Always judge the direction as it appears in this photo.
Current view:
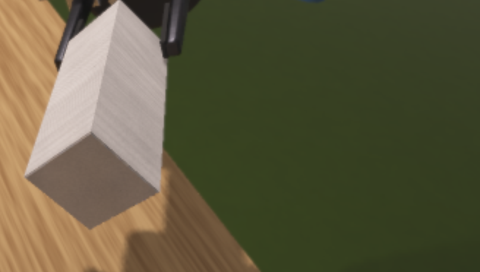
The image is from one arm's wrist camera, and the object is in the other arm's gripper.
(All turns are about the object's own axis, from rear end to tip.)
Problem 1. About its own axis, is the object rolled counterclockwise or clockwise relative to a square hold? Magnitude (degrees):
Counterclockwise, 29.3°
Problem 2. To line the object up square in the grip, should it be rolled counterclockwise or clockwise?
Clockwise
